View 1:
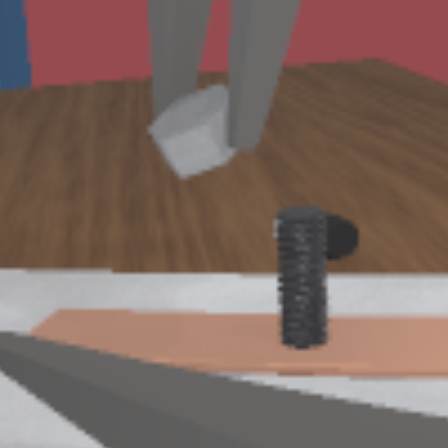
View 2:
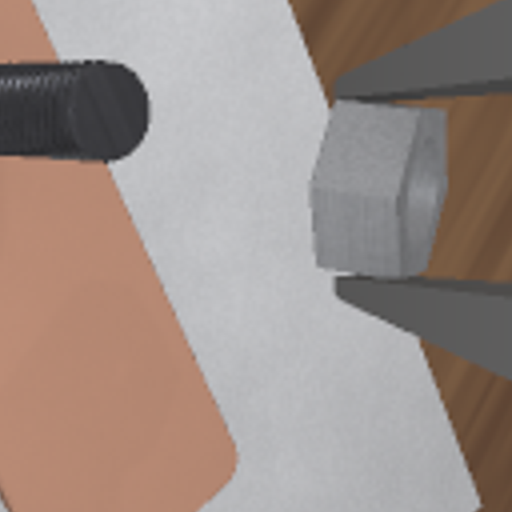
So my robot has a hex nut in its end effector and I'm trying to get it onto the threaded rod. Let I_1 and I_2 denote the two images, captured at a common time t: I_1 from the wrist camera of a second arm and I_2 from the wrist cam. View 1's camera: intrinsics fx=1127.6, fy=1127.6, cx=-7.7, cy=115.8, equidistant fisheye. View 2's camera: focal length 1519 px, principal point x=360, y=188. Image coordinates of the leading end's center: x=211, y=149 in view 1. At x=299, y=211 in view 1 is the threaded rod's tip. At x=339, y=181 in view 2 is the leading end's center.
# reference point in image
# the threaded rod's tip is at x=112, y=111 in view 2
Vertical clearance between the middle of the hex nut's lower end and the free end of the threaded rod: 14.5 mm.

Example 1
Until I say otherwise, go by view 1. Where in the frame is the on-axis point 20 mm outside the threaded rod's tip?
x=294, y=108
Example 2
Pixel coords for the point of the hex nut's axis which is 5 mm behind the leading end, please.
x=199, y=127
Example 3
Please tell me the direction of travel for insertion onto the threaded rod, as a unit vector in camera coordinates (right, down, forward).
[0.10, 0.99, 0.12]
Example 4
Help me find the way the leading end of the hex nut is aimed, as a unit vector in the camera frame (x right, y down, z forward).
[0.52, 0.81, 0.27]
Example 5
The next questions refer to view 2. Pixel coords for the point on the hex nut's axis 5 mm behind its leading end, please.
x=388, y=188
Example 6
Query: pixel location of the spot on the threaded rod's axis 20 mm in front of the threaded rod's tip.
x=249, y=114
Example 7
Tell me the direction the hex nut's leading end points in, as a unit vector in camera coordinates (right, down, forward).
[-0.95, -0.14, 0.29]
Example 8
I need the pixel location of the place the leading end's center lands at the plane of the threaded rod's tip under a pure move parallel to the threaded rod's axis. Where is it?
x=241, y=175
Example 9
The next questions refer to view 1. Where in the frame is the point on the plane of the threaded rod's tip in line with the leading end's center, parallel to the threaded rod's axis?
x=216, y=225
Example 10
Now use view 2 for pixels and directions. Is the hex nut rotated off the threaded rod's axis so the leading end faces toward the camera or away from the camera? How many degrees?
27.2 degrees toward
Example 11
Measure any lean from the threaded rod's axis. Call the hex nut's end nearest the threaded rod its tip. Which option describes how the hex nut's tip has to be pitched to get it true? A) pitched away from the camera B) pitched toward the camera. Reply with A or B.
A
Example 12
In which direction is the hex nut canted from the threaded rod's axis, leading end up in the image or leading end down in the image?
up
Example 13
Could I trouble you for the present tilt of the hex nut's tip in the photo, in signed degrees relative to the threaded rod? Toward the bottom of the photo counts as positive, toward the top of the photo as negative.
-5.1°
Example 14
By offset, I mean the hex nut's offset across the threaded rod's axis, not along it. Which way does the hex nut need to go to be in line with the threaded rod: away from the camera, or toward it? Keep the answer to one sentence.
It needs to go toward the camera.
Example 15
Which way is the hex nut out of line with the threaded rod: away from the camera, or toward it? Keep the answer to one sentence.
It is out of line away from the camera.
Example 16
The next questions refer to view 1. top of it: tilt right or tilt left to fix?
right
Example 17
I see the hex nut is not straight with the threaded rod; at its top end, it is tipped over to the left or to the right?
It is tipped to the left.
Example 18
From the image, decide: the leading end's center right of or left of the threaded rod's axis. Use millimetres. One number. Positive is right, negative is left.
-16.0
